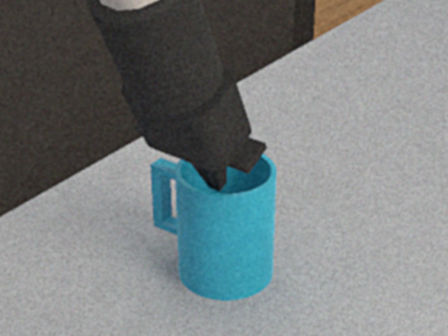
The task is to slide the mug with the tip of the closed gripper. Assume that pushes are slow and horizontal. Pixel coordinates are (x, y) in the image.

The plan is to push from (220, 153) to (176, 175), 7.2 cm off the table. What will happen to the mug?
It slides, and turns counterclockwise by about 25° (seen from above).
